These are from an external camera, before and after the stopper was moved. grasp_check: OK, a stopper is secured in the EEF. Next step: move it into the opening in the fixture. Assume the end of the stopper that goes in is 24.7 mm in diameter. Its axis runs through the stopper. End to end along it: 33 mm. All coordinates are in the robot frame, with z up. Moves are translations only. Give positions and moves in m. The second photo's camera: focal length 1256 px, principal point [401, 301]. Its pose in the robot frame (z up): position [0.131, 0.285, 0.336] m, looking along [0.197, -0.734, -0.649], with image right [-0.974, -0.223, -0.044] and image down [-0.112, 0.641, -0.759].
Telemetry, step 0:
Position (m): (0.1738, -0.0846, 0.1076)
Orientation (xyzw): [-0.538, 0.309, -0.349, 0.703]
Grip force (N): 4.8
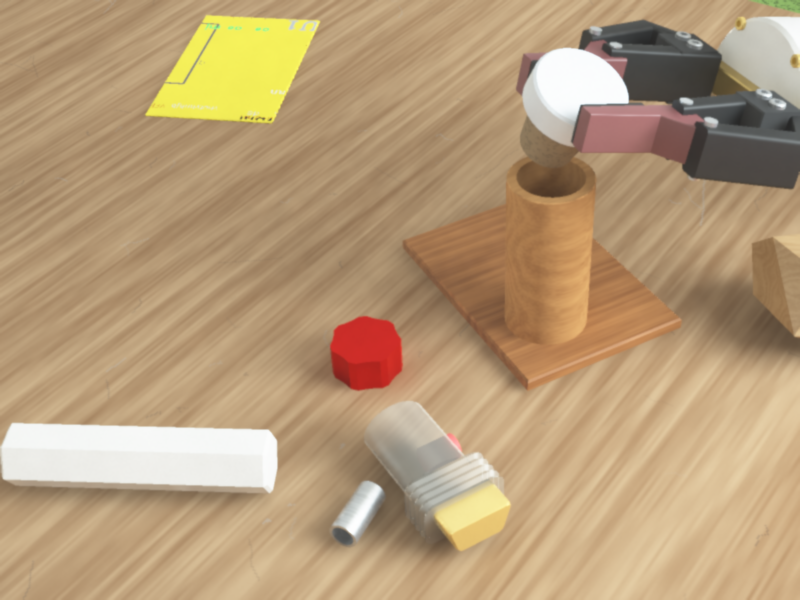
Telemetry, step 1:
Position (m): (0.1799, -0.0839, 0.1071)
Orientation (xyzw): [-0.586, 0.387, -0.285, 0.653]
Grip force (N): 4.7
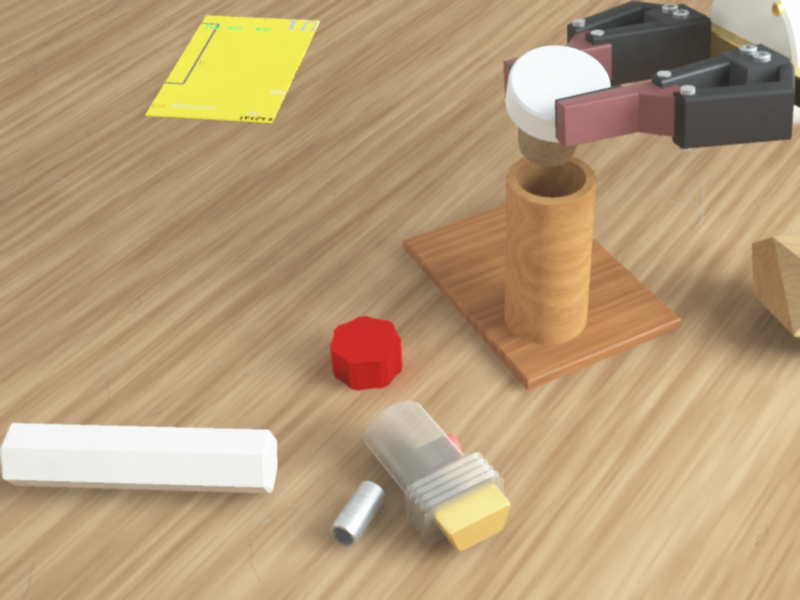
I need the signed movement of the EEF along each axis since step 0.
(0.0061, 0.0007, -0.0005)
